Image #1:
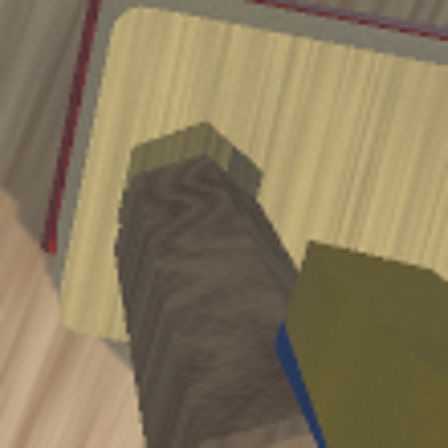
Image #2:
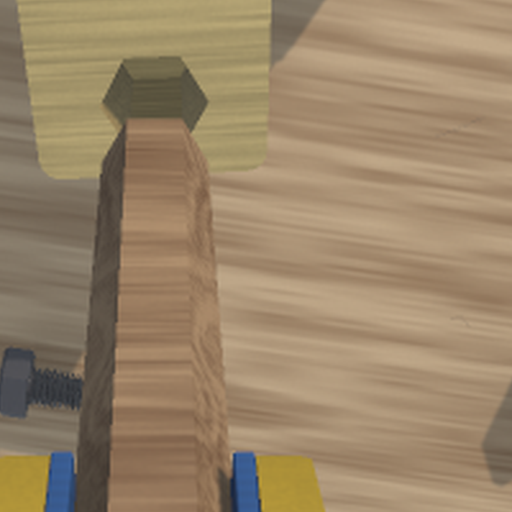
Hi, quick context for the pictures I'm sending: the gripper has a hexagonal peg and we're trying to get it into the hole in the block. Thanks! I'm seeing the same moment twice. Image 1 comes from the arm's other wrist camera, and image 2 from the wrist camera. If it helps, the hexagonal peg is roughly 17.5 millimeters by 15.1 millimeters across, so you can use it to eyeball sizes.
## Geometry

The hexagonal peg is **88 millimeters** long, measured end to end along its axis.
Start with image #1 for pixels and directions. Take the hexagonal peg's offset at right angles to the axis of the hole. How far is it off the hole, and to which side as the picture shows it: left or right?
2 mm to the left
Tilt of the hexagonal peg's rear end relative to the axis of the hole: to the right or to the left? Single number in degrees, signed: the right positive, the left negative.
0
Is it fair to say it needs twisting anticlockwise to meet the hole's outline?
Yes
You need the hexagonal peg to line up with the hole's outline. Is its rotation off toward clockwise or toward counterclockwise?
It's off toward clockwise.
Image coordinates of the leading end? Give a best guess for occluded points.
(186, 225)
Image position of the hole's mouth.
(189, 196)
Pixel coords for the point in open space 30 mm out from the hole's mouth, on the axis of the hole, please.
(212, 255)
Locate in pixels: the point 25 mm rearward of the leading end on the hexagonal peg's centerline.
(206, 281)
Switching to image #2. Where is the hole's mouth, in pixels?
(154, 104)
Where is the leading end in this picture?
(154, 159)
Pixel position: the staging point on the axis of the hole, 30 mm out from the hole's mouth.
(153, 190)
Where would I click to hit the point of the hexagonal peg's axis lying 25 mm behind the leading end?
(154, 241)
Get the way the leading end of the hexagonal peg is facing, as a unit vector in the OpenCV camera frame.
[0.00, -0.69, 0.73]
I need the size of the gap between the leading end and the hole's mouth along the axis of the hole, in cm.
1.7
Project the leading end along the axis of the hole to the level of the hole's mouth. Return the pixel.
(155, 114)
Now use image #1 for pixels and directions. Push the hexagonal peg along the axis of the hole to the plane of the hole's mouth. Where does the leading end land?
(175, 194)
